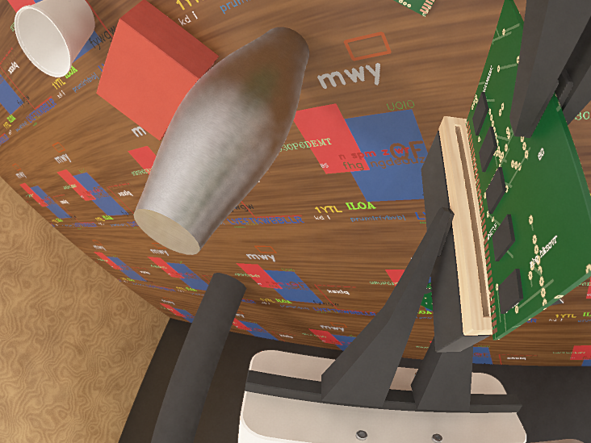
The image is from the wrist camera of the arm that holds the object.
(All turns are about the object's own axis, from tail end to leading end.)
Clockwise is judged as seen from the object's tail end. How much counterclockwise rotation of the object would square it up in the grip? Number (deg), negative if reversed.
+1.6
